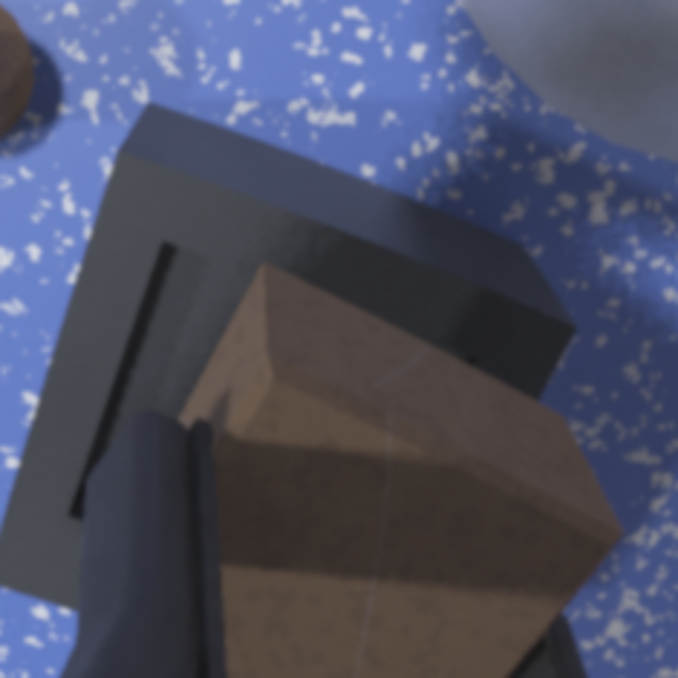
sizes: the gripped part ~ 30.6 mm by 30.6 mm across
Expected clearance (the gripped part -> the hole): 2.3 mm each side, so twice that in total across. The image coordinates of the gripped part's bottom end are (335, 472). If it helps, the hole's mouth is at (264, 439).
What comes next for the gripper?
Twist the gripped part 6° anticlockwise, as seen from its back end. Shift the gripped part 7.0 mm to the left and 5.8 mm further from the camera. Then guide it straight in.

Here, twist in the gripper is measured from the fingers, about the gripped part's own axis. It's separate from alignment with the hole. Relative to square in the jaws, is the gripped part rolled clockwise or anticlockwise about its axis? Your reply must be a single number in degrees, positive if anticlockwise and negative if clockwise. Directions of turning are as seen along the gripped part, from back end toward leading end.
6
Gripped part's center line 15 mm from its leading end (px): (346, 564)
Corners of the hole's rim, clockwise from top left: (162, 240), (478, 358), (347, 609), (67, 516)
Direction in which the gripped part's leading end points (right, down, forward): [0.07, -0.56, 0.83]

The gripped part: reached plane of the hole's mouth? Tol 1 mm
No
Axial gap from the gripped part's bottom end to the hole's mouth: 18.0 mm
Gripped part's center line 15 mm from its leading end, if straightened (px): (342, 563)
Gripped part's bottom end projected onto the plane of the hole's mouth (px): (327, 389)
